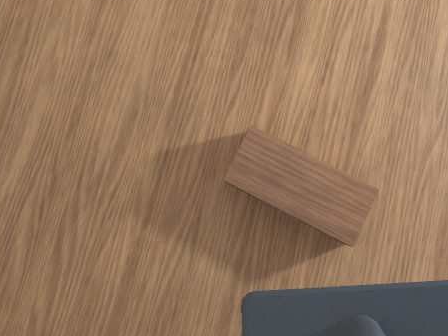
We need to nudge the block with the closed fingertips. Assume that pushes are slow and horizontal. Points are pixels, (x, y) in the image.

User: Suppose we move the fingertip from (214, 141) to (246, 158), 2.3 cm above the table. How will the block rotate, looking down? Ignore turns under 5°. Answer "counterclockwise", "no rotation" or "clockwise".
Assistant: no rotation
